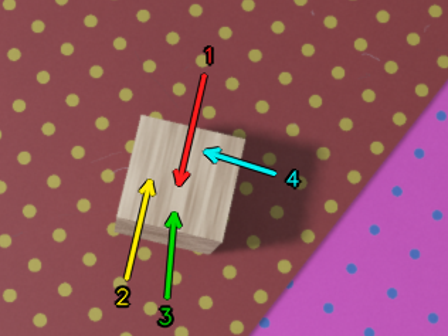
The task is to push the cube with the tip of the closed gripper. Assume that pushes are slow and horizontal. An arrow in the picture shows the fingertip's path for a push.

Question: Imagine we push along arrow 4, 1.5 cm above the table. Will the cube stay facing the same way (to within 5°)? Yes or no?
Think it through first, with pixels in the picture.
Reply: The push goes from [274, 173] to [206, 152].
In the picture, it goes mostly left.
The center of mass is at [176, 187].
The push's line passes above the center of mass.
Pushing left, above the center of mass, turns it counterclockwise.
Answer: No
